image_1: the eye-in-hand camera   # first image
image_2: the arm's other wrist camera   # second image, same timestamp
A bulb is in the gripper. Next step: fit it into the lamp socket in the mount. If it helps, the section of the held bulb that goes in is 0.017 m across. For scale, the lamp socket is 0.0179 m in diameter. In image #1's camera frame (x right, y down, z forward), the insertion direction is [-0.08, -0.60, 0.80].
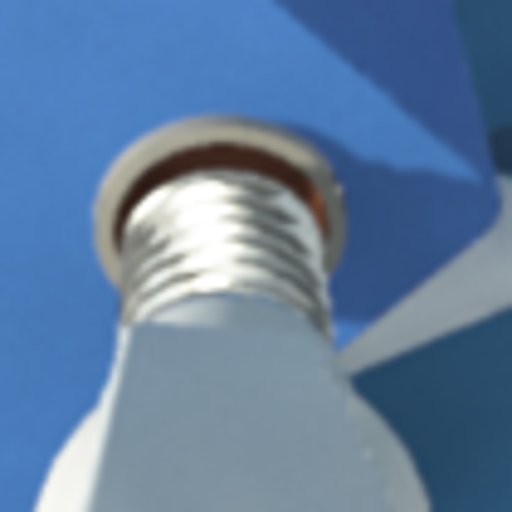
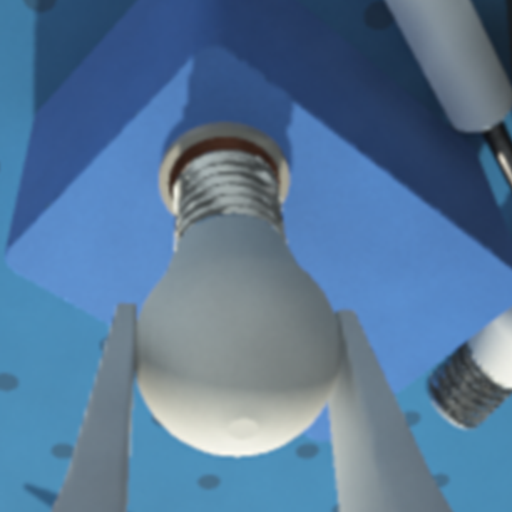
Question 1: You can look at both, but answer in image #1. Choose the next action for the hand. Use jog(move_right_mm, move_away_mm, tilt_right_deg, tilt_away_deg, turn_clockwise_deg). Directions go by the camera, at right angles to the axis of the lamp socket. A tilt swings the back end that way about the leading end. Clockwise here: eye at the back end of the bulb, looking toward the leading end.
jog(0.0, -0.3, 1, 0, 0)

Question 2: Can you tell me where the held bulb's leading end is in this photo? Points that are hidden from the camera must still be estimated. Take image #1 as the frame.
(222, 250)

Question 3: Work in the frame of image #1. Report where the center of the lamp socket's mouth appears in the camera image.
(221, 232)

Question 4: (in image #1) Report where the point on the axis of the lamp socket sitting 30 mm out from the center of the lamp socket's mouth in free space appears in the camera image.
(237, 480)

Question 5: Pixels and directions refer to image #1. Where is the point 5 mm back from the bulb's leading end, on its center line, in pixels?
(223, 287)

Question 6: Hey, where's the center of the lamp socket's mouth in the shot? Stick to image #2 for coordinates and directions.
(224, 183)

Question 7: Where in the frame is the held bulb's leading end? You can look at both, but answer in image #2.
(227, 190)

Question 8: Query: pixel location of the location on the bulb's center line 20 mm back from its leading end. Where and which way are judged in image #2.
(232, 274)

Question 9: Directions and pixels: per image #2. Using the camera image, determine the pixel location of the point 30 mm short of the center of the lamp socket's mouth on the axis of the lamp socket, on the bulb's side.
(231, 311)

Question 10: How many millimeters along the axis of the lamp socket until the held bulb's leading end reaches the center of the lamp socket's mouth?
2.0 mm

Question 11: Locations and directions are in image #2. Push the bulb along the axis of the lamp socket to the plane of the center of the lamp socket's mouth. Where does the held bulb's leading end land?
(226, 183)

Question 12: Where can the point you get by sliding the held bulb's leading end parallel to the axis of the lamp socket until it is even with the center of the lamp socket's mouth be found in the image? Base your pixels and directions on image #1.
(221, 235)

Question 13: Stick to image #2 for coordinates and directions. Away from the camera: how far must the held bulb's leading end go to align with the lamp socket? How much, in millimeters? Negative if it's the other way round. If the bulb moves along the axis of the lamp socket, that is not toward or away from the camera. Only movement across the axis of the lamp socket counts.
0.0
